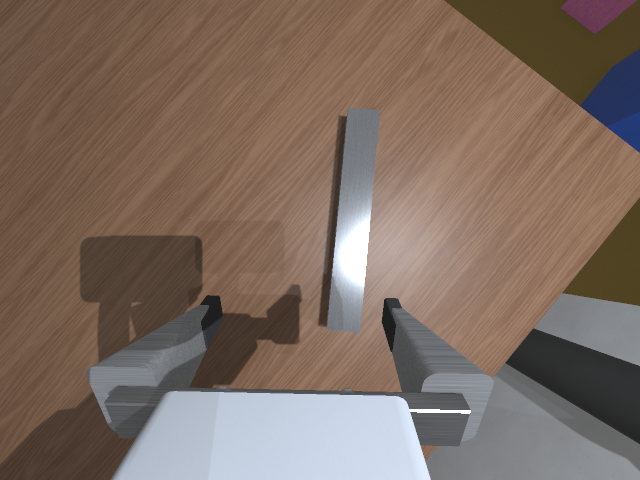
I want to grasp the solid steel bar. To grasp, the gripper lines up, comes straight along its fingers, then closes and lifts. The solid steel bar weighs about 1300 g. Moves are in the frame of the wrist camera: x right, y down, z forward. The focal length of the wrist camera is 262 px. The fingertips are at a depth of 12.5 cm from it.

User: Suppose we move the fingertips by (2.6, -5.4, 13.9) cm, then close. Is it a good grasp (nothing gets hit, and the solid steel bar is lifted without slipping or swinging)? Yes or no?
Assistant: Yes

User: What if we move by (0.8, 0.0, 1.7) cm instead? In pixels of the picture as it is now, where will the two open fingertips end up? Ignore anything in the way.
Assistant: (248, 299) and (389, 301)

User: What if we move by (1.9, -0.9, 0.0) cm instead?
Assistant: (261, 288) and (422, 290)
